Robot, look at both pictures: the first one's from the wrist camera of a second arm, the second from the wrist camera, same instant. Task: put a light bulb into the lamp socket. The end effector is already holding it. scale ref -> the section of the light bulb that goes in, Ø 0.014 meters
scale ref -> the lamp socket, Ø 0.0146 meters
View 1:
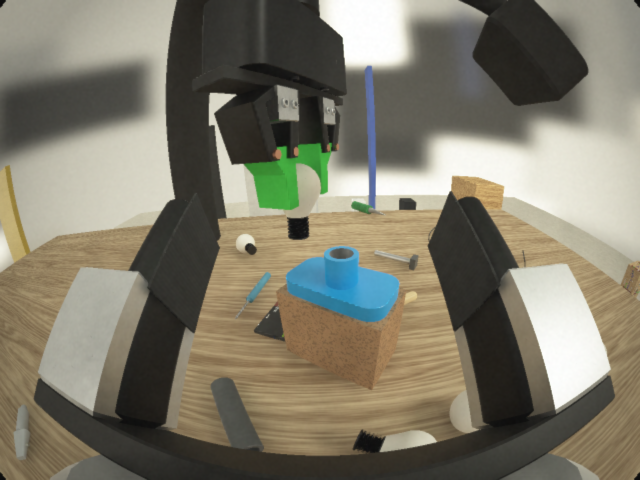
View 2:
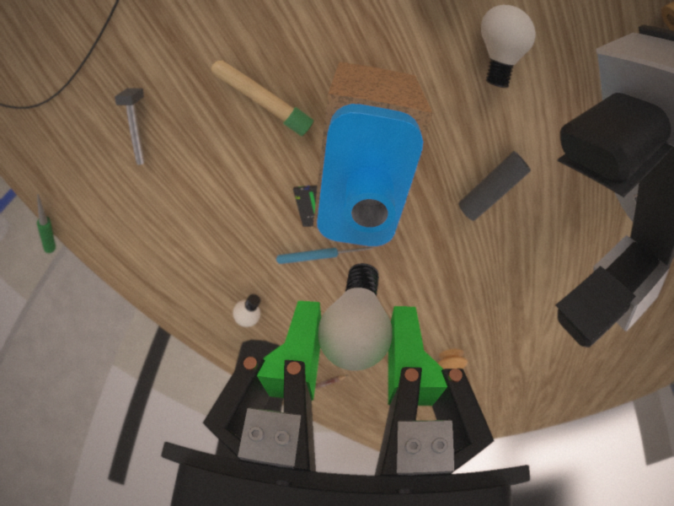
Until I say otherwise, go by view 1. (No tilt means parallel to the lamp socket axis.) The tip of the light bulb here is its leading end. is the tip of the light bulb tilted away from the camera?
no
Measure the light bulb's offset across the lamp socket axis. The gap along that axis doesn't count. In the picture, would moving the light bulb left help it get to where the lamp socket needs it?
No
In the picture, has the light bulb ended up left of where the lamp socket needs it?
Yes
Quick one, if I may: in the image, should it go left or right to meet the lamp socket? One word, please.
right
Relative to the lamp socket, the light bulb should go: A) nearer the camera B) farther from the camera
A
